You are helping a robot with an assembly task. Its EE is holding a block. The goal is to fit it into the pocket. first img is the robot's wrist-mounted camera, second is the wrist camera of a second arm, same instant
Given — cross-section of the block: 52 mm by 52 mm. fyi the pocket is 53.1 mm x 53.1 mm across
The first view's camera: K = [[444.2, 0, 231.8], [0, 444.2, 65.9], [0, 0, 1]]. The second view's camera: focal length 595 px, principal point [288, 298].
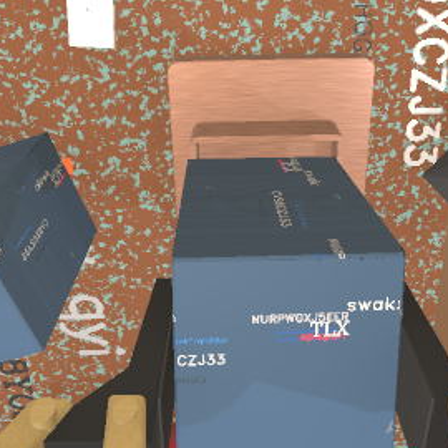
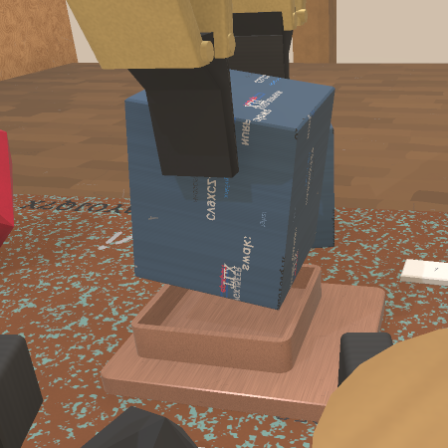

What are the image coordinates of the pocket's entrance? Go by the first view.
[266, 203]
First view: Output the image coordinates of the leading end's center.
[260, 225]
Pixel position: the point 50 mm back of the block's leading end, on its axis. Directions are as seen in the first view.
[281, 326]
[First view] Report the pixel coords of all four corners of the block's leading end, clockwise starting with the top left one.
[189, 160], [332, 157], [327, 286], [192, 290]
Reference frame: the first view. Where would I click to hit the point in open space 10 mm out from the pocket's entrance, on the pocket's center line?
[268, 219]
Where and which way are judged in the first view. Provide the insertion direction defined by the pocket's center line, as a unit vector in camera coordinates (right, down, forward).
[0.00, -0.31, 0.95]
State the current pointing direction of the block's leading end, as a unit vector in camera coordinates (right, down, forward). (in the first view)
[-0.04, -0.16, 0.99]
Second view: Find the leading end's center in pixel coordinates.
[231, 258]
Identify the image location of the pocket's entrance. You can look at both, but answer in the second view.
[232, 293]
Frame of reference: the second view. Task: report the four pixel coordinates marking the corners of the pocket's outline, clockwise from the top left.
[193, 258], [315, 267], [282, 338], [137, 323]
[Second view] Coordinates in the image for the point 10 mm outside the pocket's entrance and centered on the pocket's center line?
[230, 270]
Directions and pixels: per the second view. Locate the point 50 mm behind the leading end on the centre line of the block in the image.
[237, 126]
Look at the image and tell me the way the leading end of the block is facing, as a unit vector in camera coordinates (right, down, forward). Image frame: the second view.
[-0.09, 0.83, 0.56]
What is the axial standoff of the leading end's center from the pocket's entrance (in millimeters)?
13 mm
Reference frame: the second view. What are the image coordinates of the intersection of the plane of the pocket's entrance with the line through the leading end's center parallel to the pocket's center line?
[234, 289]
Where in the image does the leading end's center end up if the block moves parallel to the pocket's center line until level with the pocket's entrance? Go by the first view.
[258, 203]
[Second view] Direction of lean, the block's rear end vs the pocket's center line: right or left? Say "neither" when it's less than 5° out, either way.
right
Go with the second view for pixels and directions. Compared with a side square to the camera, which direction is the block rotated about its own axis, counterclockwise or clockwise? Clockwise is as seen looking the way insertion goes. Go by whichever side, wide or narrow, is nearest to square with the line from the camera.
clockwise
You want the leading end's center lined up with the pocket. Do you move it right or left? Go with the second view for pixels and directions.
left
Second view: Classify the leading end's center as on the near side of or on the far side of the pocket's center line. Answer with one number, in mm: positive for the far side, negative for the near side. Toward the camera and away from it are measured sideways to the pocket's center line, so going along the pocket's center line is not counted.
+3
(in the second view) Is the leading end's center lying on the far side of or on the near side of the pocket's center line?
far side
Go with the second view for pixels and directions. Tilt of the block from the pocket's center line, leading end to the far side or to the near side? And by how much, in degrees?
far side, 5°
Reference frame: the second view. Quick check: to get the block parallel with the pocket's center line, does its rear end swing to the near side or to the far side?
far side
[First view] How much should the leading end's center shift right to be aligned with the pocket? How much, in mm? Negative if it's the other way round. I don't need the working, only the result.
+3
